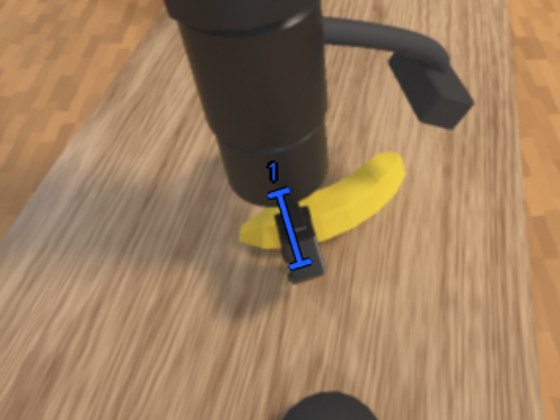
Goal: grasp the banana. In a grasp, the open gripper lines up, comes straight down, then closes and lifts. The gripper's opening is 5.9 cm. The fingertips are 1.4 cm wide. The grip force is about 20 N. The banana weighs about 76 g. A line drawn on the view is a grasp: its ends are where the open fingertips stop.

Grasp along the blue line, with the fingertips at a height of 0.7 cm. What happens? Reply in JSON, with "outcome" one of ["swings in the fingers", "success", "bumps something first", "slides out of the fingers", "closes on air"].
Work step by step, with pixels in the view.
Open fingertips: (278, 193) and (300, 264)
Way in: clear.
The fingers overlap it by 2.3 cm from their tips.
Width at the pads: 3.5 cm
Once gripped, the pads press on it about 5° from head-on.
Weight: about 76 g
Center of mass: (335, 203), 3.3 cm horizontally from the middle of where it's gripped
The pads can hold that.
Answer: {"outcome": "success"}
